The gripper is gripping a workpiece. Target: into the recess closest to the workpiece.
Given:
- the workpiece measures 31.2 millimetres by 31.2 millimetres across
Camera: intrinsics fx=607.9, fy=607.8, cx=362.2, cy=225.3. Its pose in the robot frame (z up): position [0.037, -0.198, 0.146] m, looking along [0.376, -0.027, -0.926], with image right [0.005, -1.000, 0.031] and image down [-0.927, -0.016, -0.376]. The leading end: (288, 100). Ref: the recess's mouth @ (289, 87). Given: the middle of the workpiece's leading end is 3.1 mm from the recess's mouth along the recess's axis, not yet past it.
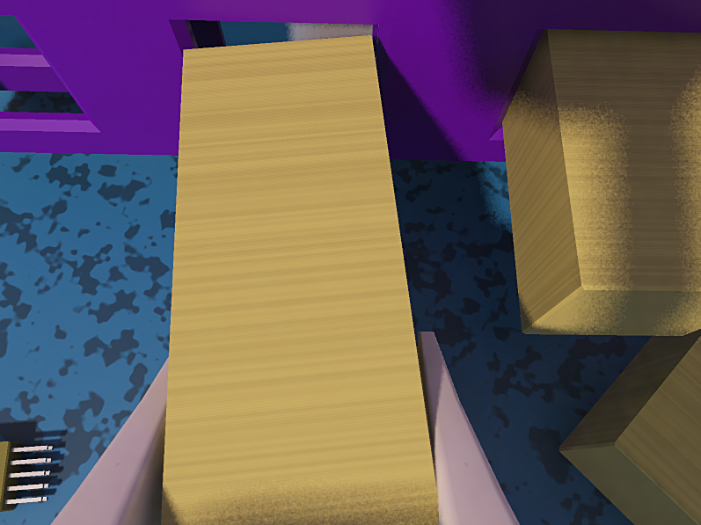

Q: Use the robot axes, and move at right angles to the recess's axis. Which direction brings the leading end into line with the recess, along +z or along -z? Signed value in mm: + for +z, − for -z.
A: -0.4

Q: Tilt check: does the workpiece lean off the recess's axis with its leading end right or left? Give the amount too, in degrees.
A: left, 5 deg

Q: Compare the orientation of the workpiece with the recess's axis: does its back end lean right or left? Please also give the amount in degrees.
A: right, 5 deg

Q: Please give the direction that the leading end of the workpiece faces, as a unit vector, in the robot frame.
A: [0.99, 0.10, -0.10]

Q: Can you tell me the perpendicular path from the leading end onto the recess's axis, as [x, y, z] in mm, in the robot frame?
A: [0.0, 0.0, -0.4]

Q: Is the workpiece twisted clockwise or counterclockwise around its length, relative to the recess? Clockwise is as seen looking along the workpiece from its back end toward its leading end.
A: counterclockwise

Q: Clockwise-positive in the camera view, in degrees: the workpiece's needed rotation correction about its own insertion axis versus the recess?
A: 2°

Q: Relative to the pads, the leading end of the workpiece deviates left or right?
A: left

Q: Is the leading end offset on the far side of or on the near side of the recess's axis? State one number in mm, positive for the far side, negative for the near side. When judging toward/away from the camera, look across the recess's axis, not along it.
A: -0.4

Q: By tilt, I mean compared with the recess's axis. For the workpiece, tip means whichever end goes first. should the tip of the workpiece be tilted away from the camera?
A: no

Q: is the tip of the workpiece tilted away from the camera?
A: yes
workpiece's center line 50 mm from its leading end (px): (303, 361)
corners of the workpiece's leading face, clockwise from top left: (187, 49), (368, 35), (367, 140), (224, 152)
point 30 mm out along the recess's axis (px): (280, 233)
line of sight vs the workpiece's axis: 51 deg
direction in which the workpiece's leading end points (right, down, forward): [-0.10, -0.88, 0.46]
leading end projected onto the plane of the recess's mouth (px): (289, 86)
